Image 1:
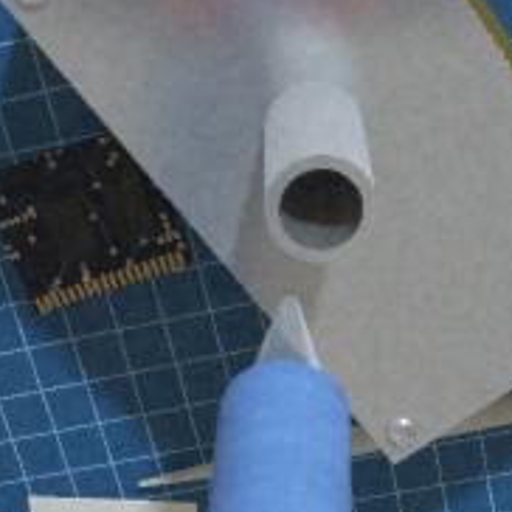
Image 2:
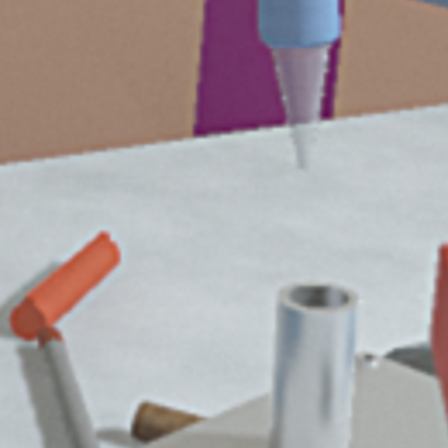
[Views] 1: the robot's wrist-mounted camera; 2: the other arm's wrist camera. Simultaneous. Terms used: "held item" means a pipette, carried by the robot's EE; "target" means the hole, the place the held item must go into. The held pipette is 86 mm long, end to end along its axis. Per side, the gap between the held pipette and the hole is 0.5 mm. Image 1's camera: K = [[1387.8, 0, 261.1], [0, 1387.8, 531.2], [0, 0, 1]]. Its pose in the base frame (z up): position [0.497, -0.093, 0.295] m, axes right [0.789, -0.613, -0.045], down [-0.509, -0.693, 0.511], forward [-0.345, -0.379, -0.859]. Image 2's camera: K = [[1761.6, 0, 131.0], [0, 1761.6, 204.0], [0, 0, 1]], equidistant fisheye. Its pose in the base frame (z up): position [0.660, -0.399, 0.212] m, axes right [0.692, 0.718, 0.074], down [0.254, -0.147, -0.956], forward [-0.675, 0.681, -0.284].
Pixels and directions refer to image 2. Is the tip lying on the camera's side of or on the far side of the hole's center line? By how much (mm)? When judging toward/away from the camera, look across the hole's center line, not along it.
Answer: 4.1 mm to the far side
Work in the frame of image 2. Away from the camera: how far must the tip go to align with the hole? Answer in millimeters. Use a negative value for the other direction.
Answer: -4.1
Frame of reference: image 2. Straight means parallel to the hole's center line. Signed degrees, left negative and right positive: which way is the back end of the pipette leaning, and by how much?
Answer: -5°
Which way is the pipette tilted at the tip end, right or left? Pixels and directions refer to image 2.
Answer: Right
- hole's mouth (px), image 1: (321, 210)
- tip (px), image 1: (289, 303)
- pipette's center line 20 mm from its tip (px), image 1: (285, 387)
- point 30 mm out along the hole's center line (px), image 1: (329, 298)
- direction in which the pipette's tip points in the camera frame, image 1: [0.04, -0.63, 0.78]
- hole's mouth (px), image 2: (318, 296)
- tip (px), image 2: (305, 168)
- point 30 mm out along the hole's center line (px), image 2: (327, 150)
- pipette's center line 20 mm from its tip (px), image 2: (300, 67)
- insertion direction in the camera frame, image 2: [-0.02, 0.94, 0.33]
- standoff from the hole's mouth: 24.9 mm
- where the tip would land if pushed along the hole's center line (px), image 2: (298, 287)
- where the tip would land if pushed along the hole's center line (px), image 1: (286, 230)
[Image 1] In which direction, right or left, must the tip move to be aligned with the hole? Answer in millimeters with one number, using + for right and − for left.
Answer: +5.1
